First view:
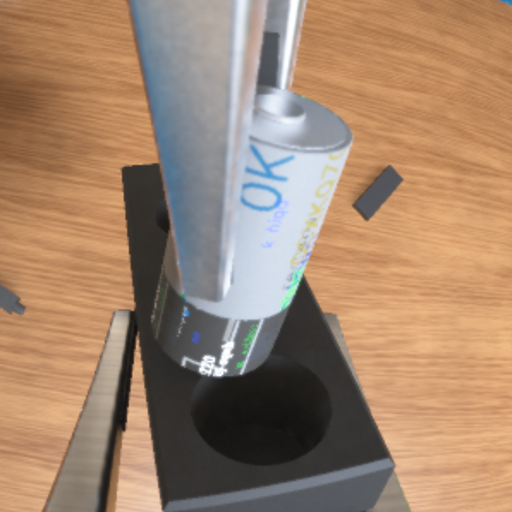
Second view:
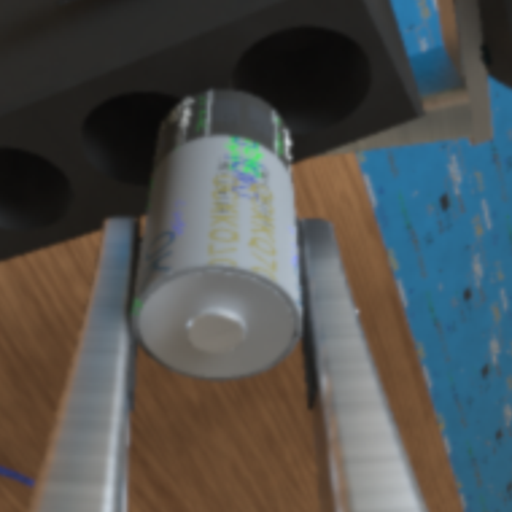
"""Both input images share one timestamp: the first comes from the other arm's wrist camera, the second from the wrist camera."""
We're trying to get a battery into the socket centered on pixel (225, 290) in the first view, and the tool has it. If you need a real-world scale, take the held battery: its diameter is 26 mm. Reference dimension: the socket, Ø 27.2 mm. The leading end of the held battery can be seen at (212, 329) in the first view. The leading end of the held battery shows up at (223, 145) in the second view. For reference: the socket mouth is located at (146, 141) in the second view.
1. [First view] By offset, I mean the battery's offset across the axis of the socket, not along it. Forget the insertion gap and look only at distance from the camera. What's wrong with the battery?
Too close to the camera.
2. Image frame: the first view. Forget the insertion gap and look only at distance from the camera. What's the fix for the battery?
Move it away from the camera.
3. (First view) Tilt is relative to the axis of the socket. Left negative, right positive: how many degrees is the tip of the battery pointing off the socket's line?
-11.5°
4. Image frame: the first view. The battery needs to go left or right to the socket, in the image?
Right
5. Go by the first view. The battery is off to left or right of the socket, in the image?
Left
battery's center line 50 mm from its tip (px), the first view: (276, 112)
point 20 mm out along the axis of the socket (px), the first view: (227, 220)
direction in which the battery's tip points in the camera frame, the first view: [-0.20, 0.84, 0.51]
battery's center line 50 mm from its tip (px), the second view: (216, 328)
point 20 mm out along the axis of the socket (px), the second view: (142, 217)
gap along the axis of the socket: 2.5 mm
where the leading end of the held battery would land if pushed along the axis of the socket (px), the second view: (223, 136)
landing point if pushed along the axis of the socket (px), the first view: (212, 337)
